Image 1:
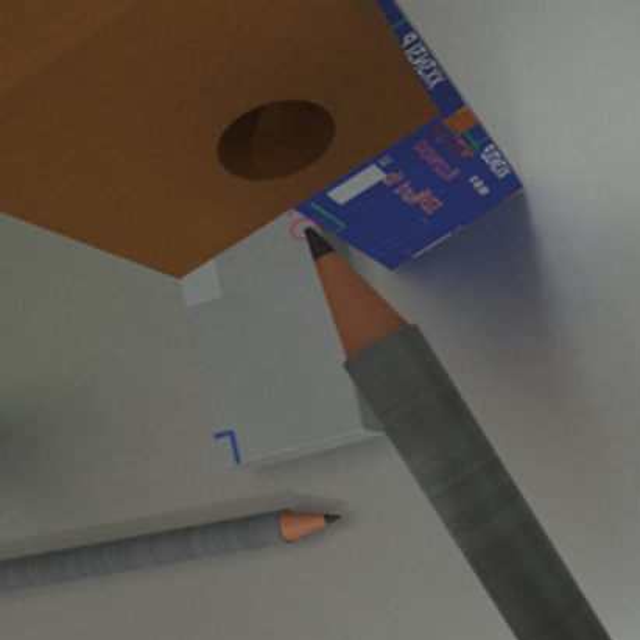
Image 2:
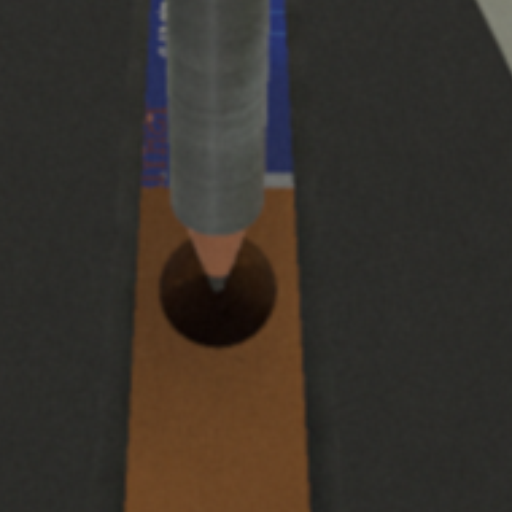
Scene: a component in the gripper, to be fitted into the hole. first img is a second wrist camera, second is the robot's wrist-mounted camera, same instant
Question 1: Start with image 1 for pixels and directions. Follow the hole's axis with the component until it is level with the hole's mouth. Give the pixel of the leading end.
(249, 119)
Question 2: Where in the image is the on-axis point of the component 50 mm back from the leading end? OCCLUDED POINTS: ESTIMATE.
(503, 542)
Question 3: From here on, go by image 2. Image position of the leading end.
(217, 286)
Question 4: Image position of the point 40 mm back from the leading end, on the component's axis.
(217, 70)
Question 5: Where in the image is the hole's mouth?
(217, 288)
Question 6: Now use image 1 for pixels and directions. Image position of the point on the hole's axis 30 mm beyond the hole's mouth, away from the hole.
(373, 319)
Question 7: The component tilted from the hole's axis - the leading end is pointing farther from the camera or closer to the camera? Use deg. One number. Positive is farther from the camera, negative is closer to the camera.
-13
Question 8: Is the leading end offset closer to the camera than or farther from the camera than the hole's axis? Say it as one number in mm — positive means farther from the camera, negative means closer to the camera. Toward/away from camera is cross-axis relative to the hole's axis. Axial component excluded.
-6.8
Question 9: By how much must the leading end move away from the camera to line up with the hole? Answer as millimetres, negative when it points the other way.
6.8
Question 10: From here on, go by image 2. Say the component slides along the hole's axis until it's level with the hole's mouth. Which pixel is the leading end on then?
(217, 337)
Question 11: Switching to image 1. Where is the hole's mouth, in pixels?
(278, 142)
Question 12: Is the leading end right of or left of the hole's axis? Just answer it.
Left
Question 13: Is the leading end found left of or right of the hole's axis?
Left
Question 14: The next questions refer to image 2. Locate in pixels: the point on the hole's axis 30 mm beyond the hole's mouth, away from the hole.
(217, 192)
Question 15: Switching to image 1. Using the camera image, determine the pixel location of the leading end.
(307, 228)
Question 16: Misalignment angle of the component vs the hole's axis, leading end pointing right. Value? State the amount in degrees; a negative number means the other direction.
-4
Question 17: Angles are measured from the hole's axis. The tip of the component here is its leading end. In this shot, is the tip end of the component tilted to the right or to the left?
It's tilted to the left.
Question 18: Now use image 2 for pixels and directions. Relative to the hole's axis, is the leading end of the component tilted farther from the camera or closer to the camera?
Closer
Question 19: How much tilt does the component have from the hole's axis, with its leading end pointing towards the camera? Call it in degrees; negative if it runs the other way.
13
